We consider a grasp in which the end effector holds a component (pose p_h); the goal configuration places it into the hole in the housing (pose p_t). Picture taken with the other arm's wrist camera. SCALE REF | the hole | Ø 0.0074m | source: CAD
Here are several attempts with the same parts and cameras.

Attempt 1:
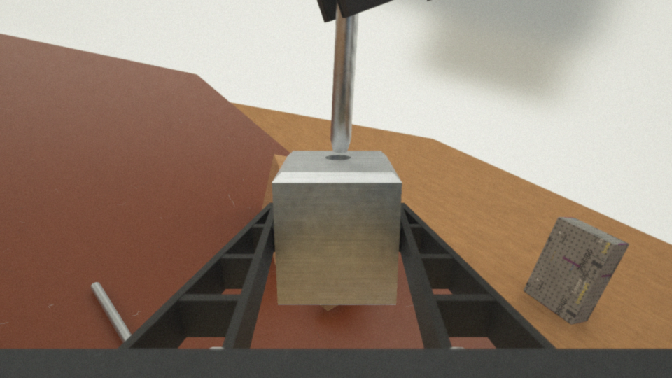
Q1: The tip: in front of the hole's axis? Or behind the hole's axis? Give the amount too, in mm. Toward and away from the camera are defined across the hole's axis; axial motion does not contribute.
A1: 0.3 mm behind
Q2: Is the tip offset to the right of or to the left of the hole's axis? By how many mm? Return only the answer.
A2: 0.6 mm right
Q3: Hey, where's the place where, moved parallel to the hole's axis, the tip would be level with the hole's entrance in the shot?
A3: (340, 157)

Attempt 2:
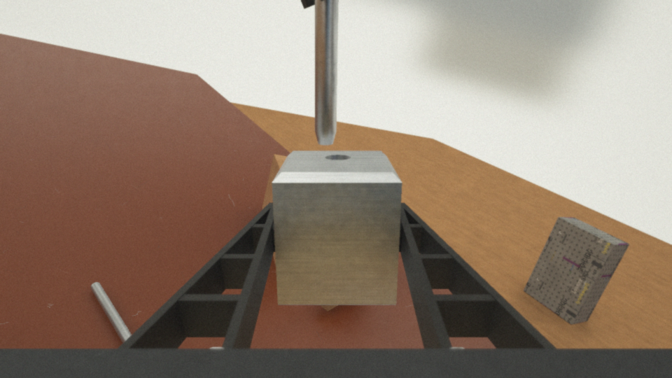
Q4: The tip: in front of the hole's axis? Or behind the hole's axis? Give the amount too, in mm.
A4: 4.3 mm in front
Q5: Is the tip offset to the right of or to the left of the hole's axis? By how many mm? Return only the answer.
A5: 3.5 mm left
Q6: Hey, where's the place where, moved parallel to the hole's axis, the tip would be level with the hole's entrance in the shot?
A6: (325, 160)

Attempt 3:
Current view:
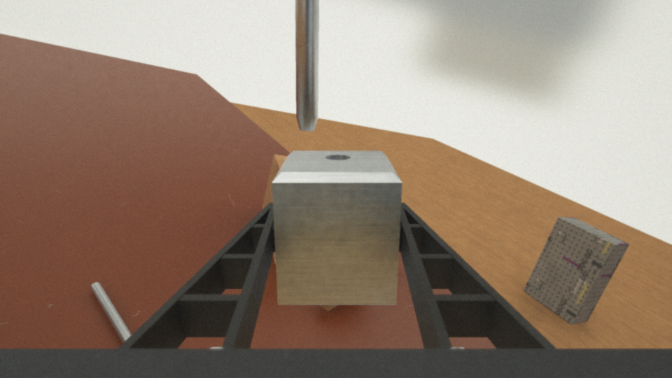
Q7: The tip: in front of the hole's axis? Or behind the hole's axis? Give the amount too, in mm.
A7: 4.7 mm in front
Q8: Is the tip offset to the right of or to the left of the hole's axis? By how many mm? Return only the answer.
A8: 8.5 mm left
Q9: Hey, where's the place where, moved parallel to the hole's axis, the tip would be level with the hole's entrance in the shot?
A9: (307, 161)

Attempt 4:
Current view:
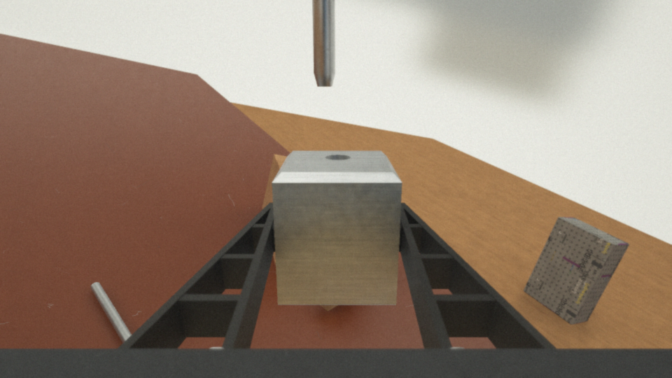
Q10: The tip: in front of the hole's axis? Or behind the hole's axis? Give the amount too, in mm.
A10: 0.3 mm in front
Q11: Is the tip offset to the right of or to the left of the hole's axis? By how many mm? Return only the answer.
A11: 3.6 mm left
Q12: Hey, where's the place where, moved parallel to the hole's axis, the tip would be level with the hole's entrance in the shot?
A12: (325, 157)

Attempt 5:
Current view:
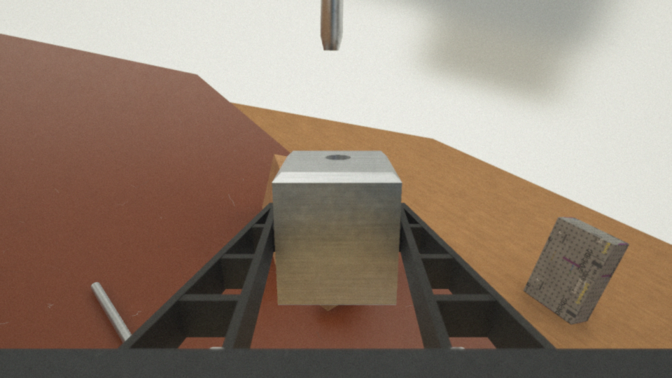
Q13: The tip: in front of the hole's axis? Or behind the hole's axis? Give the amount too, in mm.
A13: 0.7 mm in front
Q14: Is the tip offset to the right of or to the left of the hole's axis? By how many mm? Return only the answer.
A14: 1.8 mm left
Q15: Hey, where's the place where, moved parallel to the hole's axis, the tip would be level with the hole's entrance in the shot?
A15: (331, 157)

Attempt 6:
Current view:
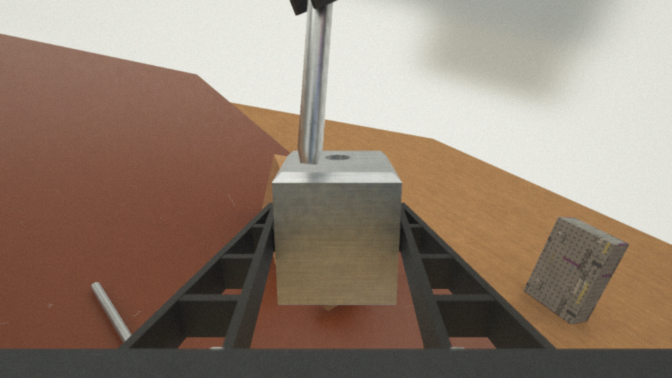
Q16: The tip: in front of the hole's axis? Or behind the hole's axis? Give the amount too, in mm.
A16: 21.6 mm in front
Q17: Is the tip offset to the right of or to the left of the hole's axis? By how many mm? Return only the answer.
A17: 7.5 mm left
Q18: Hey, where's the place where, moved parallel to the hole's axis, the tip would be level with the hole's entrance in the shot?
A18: (309, 176)

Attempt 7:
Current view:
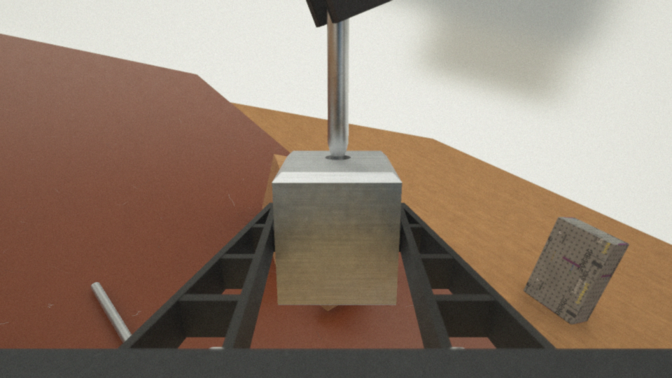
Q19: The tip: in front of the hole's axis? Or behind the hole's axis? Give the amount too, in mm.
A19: 0.0 mm
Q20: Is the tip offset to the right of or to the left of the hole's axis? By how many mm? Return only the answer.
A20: 0.0 mm
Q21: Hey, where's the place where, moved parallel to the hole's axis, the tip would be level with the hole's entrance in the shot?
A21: (338, 157)

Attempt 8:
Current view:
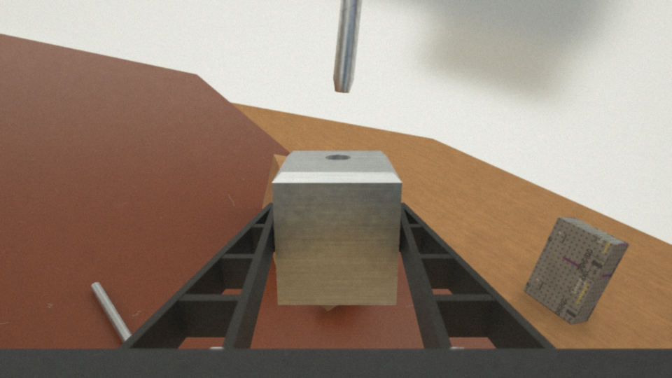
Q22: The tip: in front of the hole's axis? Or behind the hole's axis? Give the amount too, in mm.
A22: 2.4 mm behind
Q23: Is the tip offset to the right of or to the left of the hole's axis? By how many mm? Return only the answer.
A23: 1.1 mm right
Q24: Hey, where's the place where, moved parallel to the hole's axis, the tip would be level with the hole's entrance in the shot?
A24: (341, 155)
